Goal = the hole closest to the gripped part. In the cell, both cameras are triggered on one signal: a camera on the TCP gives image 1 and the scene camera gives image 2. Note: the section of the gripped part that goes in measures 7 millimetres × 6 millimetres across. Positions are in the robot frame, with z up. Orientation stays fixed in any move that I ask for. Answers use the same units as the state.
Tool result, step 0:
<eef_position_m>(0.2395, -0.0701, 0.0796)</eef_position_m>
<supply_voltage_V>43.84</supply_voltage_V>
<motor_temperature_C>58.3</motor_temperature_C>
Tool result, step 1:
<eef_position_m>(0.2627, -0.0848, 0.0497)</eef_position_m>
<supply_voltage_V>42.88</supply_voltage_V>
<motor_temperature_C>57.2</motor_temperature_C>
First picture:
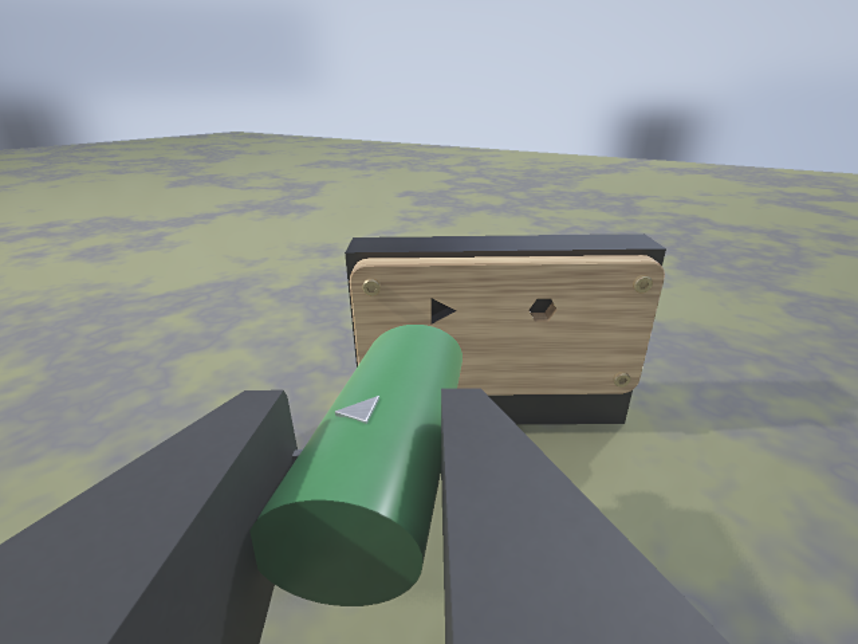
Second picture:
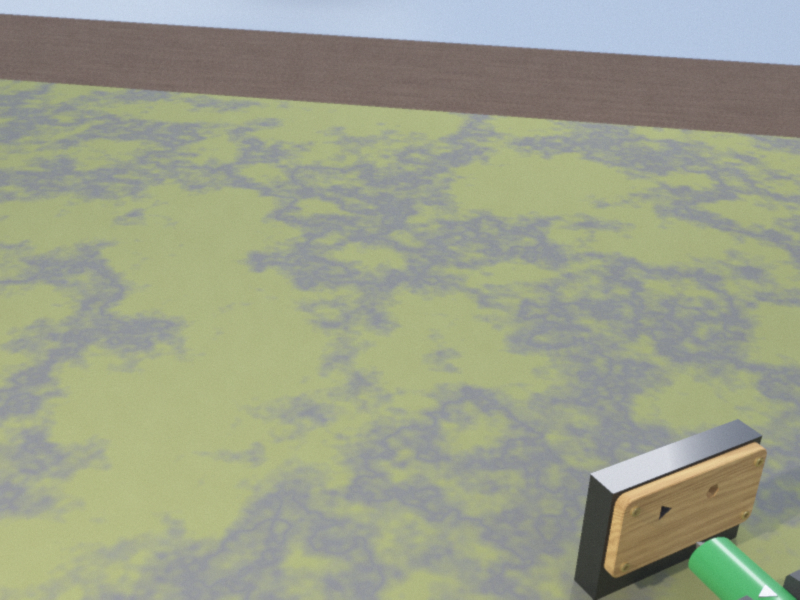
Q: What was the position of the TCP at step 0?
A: (0.2395, -0.0701, 0.0796)
